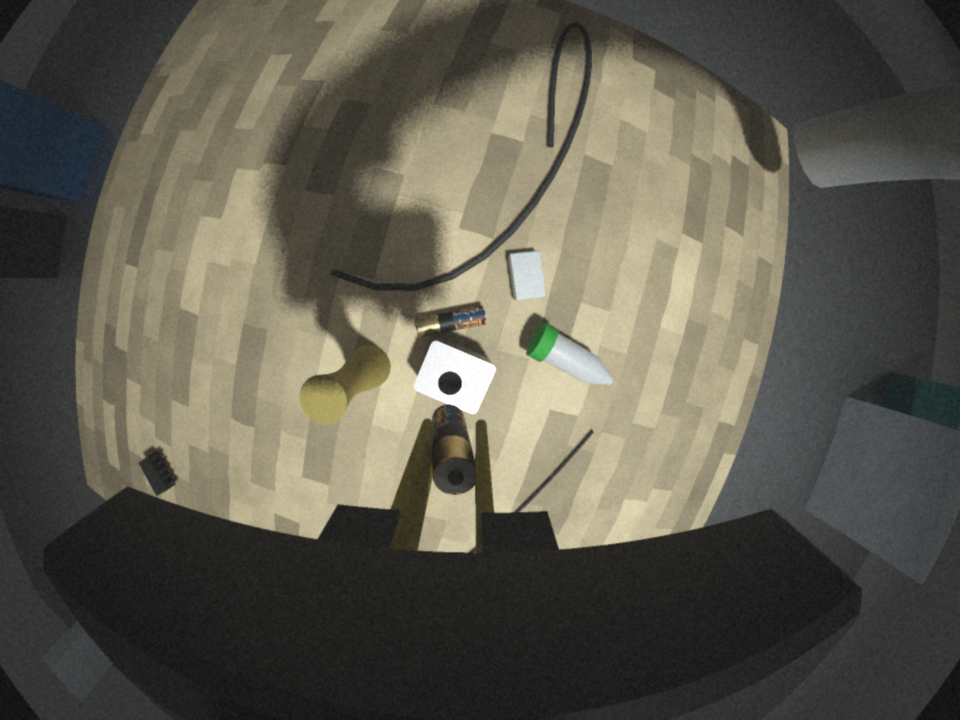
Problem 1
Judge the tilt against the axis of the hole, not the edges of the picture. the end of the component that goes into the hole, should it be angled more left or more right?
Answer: right
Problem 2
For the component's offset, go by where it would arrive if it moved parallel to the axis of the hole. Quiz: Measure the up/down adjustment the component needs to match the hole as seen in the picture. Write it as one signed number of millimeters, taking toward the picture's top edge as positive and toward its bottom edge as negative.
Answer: -1.2 mm
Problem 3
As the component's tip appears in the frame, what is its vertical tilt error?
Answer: Tip tilted up
